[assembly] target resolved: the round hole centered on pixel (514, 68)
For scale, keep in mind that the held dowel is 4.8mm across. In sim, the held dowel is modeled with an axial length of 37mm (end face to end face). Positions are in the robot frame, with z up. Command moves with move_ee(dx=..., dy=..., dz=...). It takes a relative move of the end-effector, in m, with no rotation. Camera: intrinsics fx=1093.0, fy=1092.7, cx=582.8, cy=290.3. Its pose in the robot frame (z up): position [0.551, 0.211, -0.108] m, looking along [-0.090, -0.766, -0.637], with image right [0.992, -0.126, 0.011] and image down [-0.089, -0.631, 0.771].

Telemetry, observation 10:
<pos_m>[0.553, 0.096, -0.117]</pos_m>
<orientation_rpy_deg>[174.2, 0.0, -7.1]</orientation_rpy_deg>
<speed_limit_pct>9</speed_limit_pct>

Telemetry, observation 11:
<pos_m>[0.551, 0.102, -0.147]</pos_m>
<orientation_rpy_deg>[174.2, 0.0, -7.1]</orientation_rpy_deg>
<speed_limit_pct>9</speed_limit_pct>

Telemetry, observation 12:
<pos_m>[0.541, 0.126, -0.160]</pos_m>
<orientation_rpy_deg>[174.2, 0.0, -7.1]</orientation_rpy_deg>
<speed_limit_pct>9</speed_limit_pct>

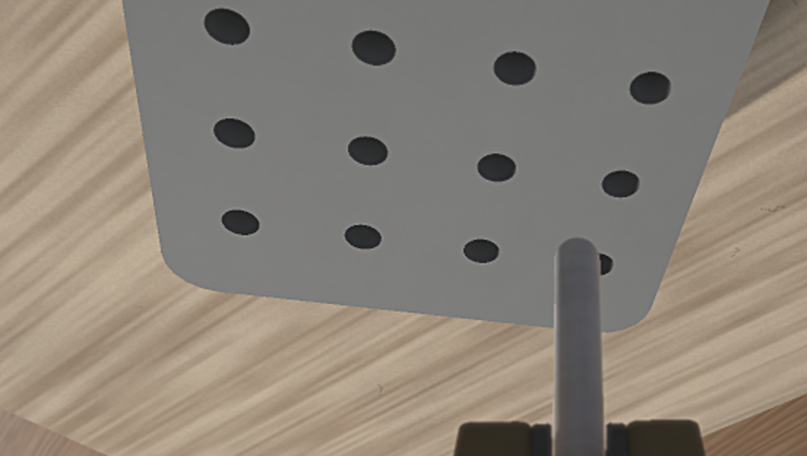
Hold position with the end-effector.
move_ee(dx=0.000, dy=0.000, dz=0.000)
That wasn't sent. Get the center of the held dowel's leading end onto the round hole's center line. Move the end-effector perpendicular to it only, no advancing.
move_ee(dx=-0.008, dy=-0.001, dz=0.000)
